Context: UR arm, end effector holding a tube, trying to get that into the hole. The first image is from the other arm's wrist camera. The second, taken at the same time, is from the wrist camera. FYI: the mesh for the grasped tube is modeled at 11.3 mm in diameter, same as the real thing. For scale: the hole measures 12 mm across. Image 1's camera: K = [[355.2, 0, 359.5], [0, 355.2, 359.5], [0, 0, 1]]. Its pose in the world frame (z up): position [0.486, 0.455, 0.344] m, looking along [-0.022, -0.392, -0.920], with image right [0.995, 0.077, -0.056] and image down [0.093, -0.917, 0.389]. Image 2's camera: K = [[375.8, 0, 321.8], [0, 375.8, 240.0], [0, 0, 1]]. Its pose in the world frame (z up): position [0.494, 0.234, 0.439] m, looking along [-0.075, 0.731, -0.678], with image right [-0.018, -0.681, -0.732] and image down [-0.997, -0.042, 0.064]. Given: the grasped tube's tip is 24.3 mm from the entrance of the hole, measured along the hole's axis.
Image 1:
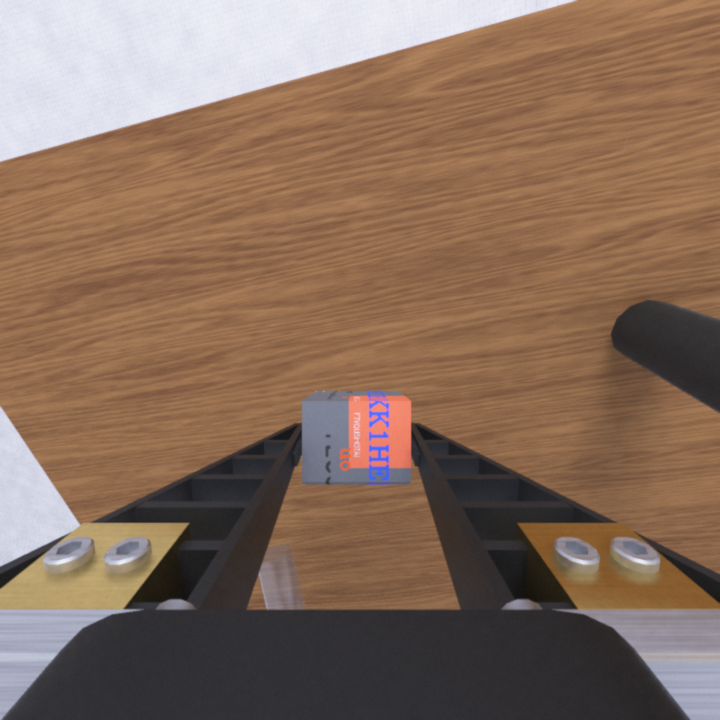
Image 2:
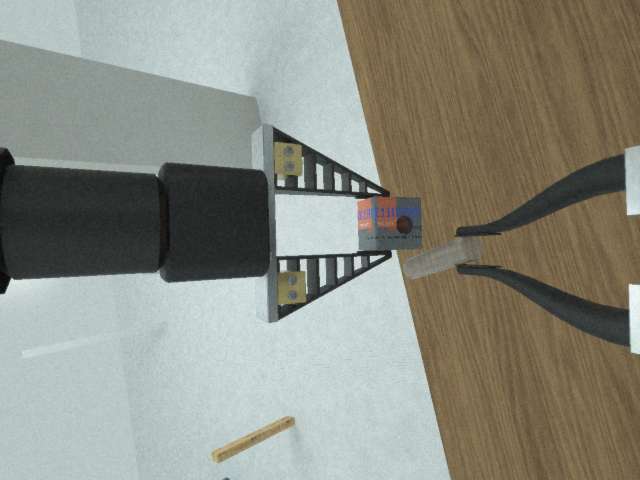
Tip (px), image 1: (273, 552)
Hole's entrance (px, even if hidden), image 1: (353, 466)
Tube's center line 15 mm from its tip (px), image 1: (283, 598)
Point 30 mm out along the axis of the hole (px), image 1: (353, 550)
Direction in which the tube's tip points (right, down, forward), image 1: [-0.23, -0.97, 0.01]
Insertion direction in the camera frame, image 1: [0.00, -1.00, 0.00]
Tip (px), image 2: (410, 268)
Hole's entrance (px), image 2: (404, 225)
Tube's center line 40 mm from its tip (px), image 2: (458, 252)
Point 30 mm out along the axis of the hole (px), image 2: (434, 221)
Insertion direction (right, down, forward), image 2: [-0.34, 0.03, 0.94]
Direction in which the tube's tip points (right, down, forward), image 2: [-0.32, 0.26, 0.91]
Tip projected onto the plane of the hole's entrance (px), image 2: (388, 267)
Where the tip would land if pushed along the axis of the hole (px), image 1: (273, 477)

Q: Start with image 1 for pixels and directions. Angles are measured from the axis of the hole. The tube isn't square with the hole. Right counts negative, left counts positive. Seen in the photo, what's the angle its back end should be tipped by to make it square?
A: 13°

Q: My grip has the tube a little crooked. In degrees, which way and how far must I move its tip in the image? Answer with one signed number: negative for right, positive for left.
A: -13°

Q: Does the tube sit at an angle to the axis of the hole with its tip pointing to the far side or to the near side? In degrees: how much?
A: Far side, 2°

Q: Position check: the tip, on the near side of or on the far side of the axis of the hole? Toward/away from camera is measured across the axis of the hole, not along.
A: Near side

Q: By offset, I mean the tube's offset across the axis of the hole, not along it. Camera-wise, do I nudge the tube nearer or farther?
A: farther
